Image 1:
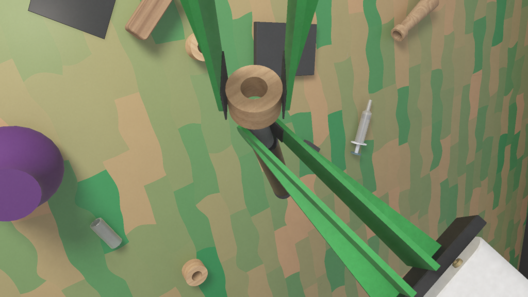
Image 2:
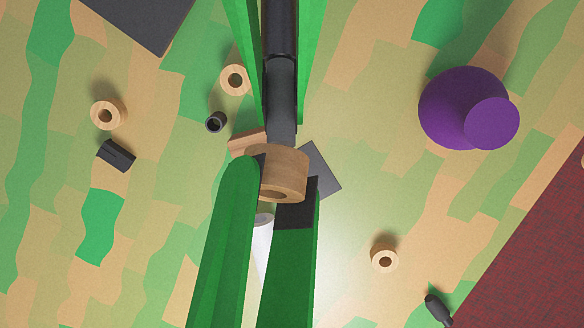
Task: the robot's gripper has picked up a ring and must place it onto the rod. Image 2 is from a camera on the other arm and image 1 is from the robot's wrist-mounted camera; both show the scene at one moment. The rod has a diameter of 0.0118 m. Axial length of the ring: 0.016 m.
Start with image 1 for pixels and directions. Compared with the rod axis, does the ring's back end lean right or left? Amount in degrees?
Right, 9.4°
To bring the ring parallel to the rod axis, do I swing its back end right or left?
Left
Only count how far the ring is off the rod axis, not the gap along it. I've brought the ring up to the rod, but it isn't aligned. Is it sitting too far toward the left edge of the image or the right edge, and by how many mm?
The right edge, 2.0 mm
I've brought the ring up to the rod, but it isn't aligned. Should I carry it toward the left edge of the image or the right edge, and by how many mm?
The left edge, 2.0 mm
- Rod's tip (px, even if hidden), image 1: (252, 112)
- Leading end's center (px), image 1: (255, 106)
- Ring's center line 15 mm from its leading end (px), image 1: (254, 88)
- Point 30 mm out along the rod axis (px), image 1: (239, 79)
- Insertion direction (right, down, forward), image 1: [0.15, 0.37, 0.92]
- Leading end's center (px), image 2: (277, 155)
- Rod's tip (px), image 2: (281, 145)
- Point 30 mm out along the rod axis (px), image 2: (282, 219)
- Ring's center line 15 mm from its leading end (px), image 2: (271, 192)
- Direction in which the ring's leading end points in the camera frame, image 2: [0.13, -0.94, 0.32]
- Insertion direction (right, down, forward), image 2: [-0.02, -0.97, 0.26]
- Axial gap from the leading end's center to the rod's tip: 0.48 cm
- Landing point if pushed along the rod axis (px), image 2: (276, 144)
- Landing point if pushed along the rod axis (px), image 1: (256, 111)
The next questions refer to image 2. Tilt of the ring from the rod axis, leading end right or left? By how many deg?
Right, 8.7°
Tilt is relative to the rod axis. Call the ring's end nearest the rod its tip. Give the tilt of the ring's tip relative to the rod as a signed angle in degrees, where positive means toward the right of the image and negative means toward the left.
+8.7°
